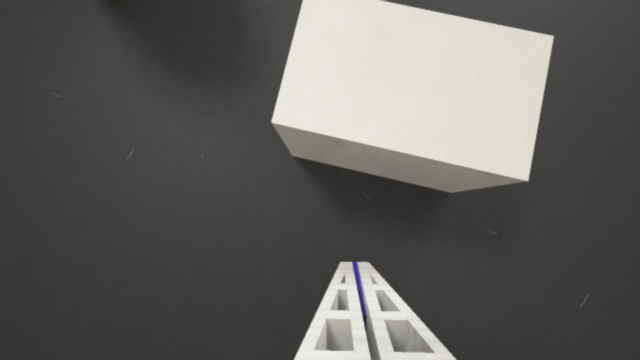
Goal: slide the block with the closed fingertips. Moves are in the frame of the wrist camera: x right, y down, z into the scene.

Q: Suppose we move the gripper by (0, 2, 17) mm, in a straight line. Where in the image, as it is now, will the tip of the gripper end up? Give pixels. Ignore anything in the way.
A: (350, 269)

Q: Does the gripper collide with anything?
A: No.
